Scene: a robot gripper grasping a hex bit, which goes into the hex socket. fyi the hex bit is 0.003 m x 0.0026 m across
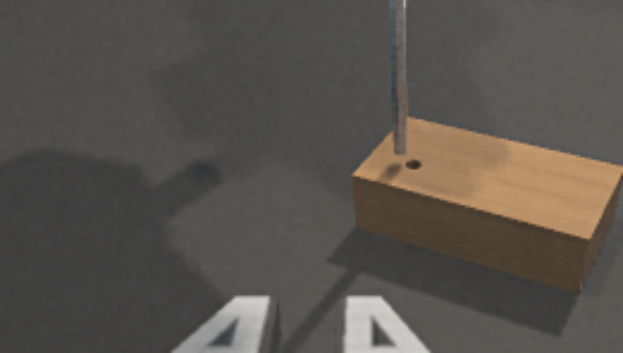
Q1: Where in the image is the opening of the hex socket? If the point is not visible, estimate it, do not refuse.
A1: [413, 164]

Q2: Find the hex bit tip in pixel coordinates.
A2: [400, 152]

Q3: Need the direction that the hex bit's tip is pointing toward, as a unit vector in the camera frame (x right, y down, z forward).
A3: [0.05, 0.73, 0.69]

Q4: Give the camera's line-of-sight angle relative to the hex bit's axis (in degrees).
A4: 57°

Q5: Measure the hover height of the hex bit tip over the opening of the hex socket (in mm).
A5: 2.3 mm

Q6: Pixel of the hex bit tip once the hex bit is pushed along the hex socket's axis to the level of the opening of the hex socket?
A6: [400, 161]

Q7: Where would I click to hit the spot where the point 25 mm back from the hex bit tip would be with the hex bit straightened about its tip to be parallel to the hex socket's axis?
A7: [397, 36]

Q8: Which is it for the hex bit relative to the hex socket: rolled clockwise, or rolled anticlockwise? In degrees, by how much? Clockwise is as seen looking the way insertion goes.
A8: Unclear from this view: somewhere between 34° clockwise and 32° anticlockwise. I'd look again from closer, or from another side.

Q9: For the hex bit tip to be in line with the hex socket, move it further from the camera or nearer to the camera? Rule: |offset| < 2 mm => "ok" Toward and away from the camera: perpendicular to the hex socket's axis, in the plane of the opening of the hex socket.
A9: ok

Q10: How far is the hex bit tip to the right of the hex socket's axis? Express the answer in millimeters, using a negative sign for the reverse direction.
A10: -2.7

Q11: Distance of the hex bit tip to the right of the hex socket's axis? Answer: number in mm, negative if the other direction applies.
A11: -2.7

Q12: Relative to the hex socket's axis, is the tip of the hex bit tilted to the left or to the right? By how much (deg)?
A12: 0°
